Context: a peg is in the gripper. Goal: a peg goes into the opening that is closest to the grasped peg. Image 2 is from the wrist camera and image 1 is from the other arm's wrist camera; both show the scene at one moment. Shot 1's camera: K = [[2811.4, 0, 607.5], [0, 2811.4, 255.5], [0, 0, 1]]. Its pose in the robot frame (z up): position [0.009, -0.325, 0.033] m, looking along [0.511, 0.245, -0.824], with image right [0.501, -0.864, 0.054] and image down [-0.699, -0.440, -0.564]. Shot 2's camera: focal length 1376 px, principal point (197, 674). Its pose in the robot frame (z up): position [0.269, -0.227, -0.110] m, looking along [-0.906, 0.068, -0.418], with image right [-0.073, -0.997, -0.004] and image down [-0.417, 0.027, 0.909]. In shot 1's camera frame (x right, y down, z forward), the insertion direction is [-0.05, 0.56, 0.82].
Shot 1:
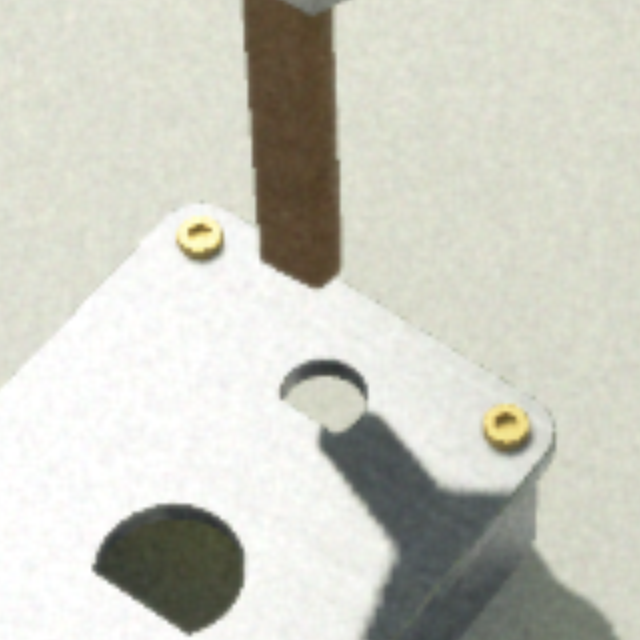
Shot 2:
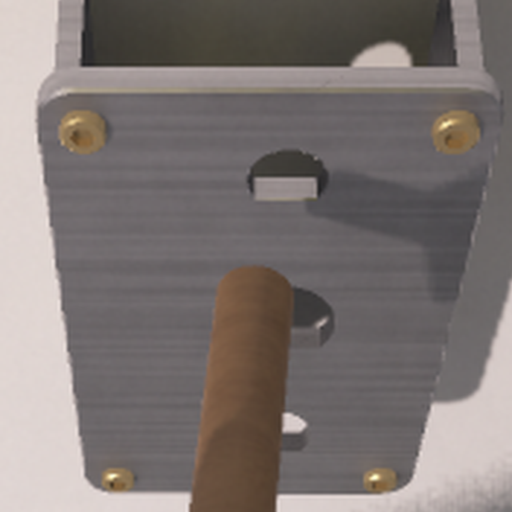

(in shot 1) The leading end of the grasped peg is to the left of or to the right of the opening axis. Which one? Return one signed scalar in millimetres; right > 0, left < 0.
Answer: -1.5
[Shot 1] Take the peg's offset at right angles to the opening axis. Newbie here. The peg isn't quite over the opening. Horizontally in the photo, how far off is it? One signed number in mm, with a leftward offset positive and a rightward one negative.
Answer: +1.5 mm
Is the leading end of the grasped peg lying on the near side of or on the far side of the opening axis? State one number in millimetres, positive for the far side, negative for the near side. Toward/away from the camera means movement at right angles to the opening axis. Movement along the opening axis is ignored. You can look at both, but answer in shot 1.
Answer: 4.8
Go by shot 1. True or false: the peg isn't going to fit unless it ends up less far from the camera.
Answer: True
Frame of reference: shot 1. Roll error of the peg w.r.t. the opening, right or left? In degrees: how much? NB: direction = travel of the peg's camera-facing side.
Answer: right, 1°
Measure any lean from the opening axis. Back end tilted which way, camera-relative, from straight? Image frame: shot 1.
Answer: Away from the camera.
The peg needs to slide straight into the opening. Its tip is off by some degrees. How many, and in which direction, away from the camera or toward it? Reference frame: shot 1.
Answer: 9 degrees, toward the camera.
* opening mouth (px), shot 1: (323, 396)
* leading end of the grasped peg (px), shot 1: (301, 263)
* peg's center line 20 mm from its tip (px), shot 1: (294, 128)
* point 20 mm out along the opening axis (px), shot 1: (317, 296)
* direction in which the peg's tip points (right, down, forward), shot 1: [-0.04, 0.68, 0.73]
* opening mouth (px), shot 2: (287, 181)
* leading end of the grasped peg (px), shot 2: (255, 294)
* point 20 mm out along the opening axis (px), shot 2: (291, 313)
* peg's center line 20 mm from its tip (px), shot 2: (241, 427)
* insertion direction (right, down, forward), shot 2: [0.00, -0.91, 0.42]
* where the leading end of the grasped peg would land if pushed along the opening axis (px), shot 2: (253, 165)
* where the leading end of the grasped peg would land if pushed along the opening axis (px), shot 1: (307, 360)
